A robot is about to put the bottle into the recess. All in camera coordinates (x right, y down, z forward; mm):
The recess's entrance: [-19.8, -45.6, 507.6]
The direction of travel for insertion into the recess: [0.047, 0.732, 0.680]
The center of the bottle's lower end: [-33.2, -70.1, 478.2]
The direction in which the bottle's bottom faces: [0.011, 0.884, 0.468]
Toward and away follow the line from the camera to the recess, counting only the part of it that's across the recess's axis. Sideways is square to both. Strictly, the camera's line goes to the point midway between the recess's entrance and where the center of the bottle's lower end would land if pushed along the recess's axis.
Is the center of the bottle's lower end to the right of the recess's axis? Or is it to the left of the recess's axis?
left
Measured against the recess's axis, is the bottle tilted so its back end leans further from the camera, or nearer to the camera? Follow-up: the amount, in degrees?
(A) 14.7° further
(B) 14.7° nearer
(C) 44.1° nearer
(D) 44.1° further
A
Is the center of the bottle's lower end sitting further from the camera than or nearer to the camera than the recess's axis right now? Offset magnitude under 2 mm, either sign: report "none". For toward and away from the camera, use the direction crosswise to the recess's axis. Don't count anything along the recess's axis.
nearer
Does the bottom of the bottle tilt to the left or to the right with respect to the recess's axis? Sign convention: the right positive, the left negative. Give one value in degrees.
-3.5
